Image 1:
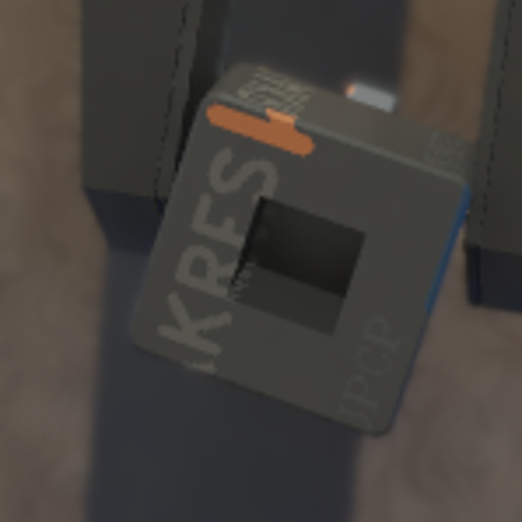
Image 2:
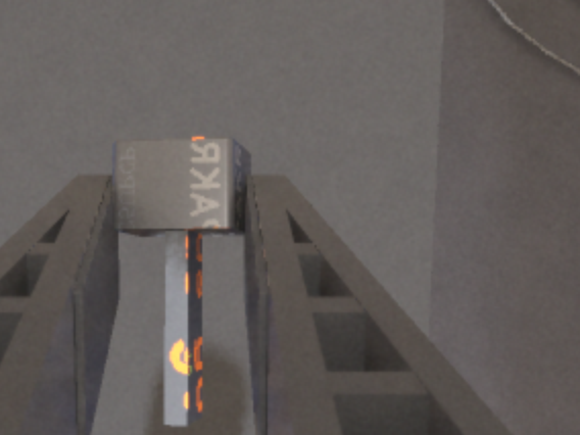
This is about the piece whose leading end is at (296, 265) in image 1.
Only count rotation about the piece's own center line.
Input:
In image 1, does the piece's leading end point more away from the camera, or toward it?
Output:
toward

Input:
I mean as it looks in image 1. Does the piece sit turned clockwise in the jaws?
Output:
yes

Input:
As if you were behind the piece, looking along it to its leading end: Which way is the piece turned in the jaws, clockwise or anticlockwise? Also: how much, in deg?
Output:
11° anticlockwise

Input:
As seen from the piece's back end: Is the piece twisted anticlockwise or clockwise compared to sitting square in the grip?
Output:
anticlockwise

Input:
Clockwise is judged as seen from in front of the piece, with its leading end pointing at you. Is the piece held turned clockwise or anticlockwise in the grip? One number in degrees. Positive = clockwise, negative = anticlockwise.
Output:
11
